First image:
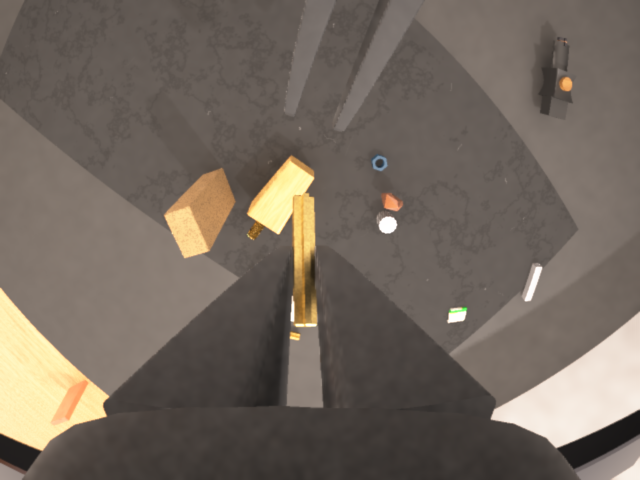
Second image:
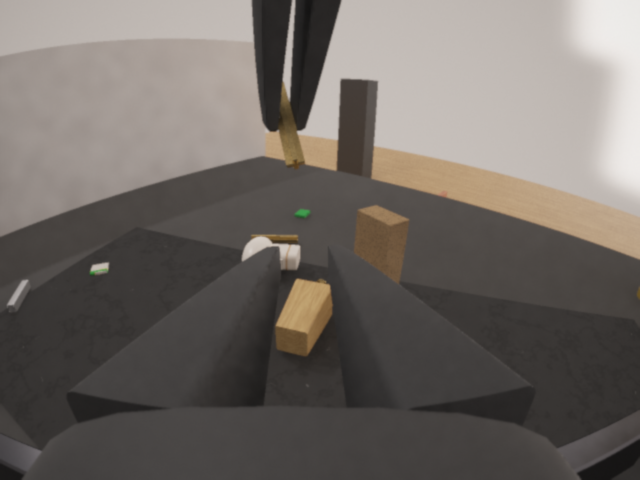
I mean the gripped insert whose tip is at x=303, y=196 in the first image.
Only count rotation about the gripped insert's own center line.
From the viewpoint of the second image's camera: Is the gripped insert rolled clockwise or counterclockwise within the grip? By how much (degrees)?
counterclockwise, 17 degrees

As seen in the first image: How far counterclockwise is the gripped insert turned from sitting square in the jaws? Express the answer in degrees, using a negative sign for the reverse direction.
-17
